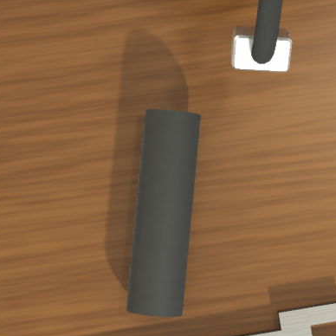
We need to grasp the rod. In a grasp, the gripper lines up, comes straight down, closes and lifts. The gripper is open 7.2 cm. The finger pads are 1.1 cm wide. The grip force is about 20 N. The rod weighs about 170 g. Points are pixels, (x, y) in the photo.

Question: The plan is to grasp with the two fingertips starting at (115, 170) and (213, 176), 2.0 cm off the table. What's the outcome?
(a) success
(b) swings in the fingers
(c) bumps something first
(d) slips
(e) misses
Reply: a
